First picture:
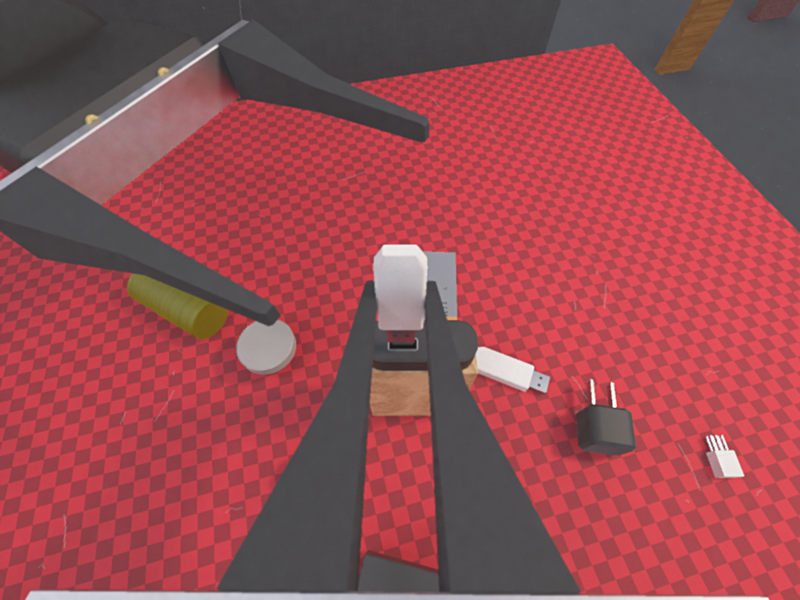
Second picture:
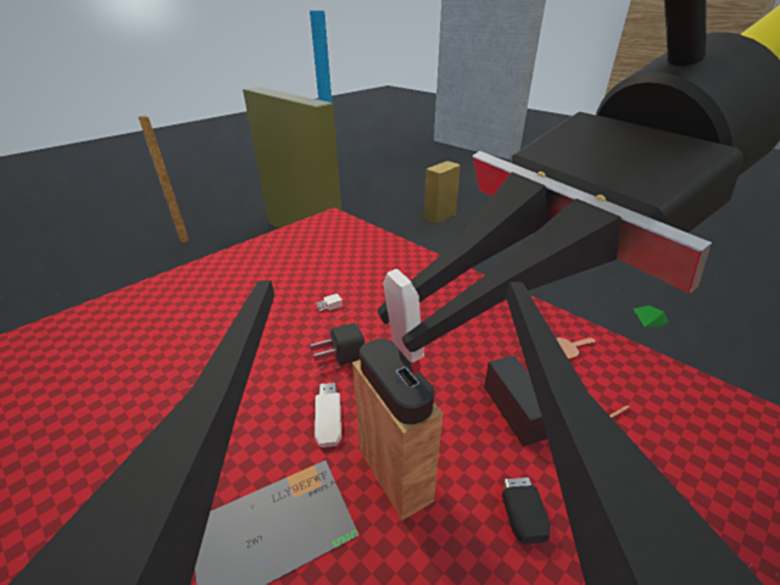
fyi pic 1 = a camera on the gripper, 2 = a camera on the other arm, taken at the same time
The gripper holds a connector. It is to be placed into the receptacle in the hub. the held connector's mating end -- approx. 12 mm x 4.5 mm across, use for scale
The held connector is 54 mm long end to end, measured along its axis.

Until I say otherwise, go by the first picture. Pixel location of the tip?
(401, 338)
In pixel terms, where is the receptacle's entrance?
(402, 344)
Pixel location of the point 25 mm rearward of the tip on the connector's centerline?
(400, 303)
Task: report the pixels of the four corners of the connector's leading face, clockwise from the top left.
(387, 333), (414, 333), (414, 342), (387, 342)
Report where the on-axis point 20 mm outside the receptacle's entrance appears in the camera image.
(403, 324)
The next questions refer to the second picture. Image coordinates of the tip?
(410, 365)
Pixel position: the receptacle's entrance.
(407, 377)
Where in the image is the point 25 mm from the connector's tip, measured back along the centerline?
(405, 329)
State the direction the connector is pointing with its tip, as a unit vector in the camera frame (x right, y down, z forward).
[0.12, 0.75, 0.65]
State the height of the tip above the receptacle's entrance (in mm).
8.4
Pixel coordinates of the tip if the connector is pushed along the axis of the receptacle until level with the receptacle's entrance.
(409, 377)
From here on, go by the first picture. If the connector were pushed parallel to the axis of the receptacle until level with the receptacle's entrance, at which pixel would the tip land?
(400, 345)
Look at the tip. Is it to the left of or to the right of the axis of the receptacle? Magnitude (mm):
0.9 mm left
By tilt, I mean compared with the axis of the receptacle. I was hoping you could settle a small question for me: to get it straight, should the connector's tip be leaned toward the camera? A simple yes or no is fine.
No
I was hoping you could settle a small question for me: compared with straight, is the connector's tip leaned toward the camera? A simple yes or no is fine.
Yes
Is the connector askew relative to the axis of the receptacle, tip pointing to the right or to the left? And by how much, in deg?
1 deg right
